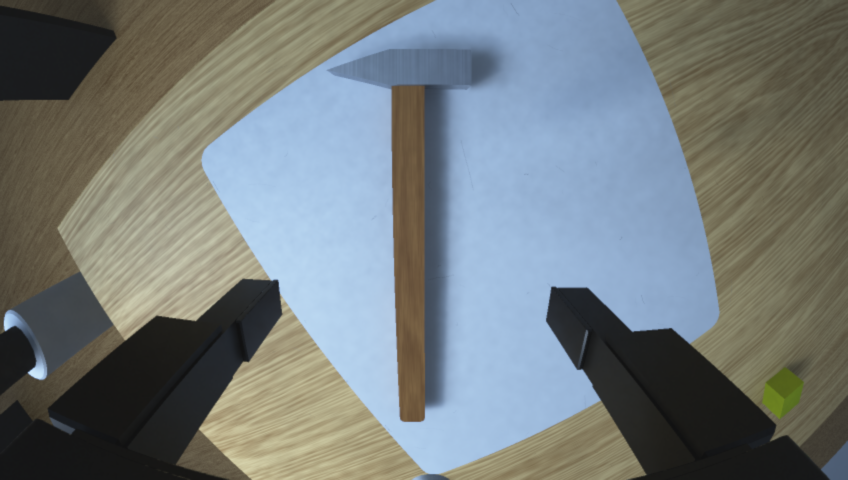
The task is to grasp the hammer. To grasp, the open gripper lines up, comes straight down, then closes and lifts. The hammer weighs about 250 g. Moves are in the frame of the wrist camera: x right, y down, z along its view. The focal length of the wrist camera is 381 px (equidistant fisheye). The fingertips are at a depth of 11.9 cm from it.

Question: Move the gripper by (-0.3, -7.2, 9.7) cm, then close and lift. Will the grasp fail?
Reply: No

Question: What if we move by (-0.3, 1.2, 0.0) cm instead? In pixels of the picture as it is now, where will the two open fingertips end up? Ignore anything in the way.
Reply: (274, 331) and (538, 338)
